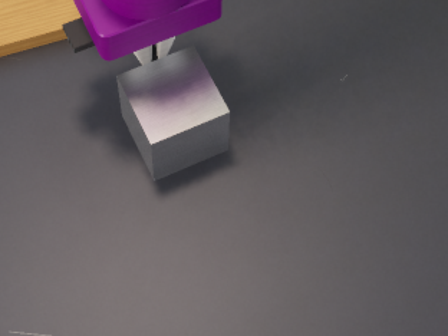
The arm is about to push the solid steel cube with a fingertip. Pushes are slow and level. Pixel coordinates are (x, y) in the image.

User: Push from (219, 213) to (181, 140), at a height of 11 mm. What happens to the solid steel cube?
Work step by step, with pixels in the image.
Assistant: In the image, it goes mostly up.
The center of mass is at (173, 113). Projected to the push's height, it's at (174, 125).
The push's line passes through the center of mass.
Pushing up, through the center of mass, slides it with almost no turn.
Answer: It slides along with almost no turn.
